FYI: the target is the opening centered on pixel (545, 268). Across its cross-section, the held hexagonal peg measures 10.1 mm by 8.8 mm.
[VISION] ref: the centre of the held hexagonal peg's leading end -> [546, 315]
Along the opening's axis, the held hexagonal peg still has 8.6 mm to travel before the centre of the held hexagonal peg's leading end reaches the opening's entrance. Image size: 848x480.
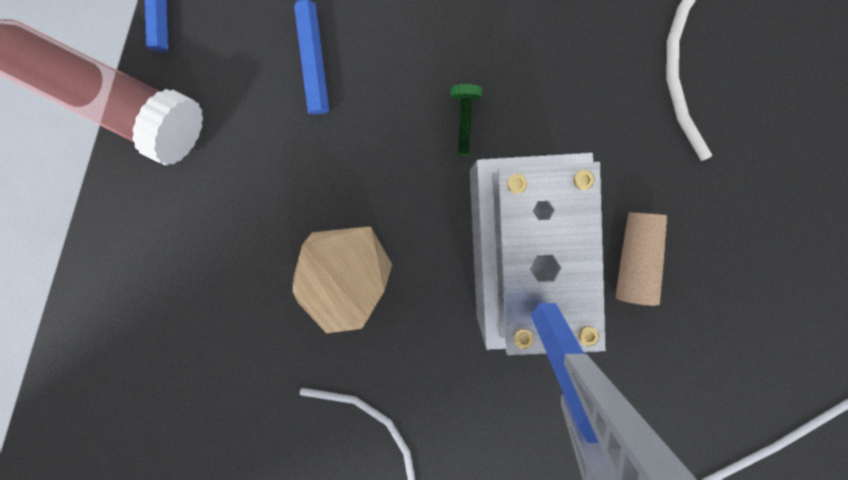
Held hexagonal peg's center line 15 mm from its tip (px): [559, 340]
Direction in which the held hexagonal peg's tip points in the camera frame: [0.02, -0.32, 0.95]
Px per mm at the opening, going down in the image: 3.0
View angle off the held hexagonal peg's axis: 30°
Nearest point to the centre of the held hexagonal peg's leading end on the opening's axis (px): [551, 272]
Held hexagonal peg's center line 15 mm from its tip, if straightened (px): [558, 328]
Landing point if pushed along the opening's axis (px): [541, 309]
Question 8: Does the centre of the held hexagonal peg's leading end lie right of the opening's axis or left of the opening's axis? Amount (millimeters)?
1.3 mm left
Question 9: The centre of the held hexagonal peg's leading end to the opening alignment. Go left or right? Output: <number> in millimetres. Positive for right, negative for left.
1.3
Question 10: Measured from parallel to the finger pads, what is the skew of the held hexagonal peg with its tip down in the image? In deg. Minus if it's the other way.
0
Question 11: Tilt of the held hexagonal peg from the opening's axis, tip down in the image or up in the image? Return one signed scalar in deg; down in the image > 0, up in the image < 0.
-14
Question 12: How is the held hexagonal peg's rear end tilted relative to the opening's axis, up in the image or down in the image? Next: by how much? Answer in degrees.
14° down
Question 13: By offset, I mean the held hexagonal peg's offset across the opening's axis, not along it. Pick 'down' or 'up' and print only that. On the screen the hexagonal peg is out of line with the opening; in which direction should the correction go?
up
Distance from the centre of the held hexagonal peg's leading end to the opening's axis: 13.7 mm
